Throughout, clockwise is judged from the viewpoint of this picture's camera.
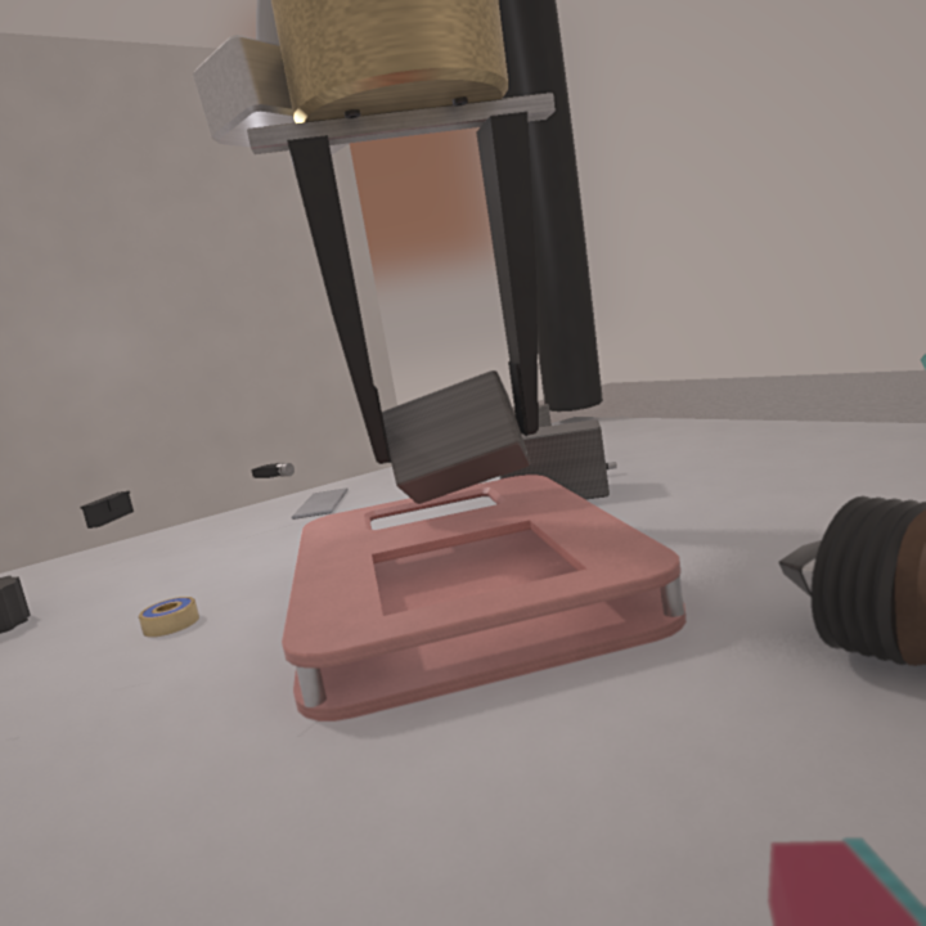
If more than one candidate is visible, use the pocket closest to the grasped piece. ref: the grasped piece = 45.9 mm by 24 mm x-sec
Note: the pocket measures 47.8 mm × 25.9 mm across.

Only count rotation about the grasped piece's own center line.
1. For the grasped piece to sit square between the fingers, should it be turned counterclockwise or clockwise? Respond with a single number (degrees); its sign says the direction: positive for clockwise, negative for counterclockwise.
+19
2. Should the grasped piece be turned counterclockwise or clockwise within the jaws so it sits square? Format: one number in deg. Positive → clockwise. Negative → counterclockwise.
+19
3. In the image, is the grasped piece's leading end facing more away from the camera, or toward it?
toward
